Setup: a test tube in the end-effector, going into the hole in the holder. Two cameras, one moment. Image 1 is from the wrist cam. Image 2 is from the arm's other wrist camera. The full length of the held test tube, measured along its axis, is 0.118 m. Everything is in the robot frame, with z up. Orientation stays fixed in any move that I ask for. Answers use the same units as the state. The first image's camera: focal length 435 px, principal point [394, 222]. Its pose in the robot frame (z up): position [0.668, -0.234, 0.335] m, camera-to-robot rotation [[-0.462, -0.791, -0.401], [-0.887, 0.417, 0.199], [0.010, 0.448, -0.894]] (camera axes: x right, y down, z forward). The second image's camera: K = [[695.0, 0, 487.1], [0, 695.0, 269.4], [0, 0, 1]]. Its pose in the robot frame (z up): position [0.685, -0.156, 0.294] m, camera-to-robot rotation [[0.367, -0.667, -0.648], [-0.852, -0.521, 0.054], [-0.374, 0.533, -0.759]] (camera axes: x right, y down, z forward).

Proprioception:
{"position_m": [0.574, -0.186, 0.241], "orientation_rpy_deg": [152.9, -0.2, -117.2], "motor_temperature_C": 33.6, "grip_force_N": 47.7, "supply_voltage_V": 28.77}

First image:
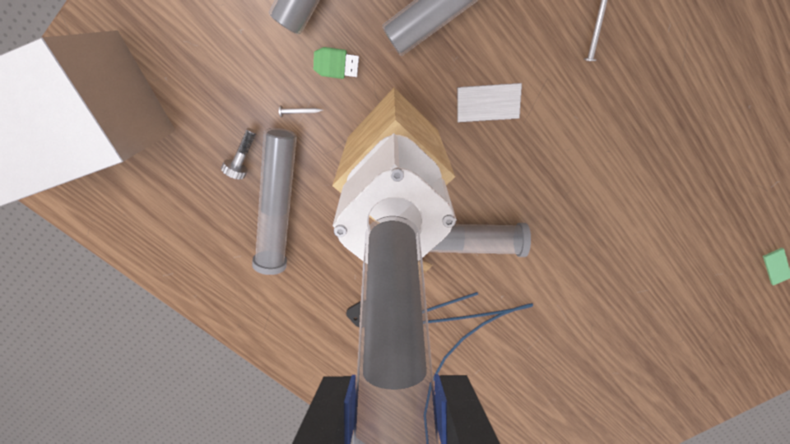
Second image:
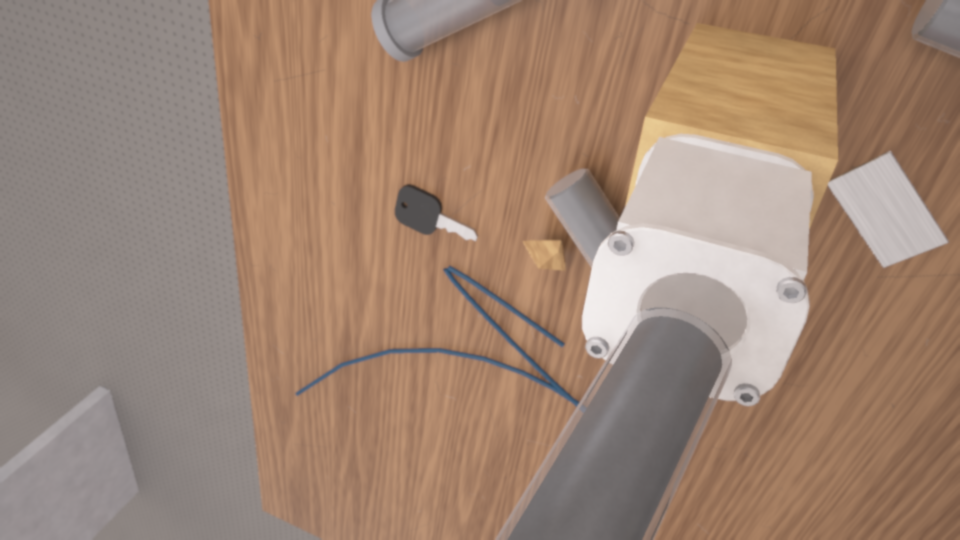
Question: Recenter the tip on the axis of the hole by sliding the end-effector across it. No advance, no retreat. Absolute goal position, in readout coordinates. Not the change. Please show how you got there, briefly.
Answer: Now at [0.574, -0.186, 0.241]
Move by [0.000, -0.001, 0.000]
x: 0.574 + 0.000 = 0.574
y: -0.186 - 0.001 = -0.187
z: 0.241 + 0.000 = 0.241
Answer: [0.574, -0.187, 0.241]

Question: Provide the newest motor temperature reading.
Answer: 33.6 C
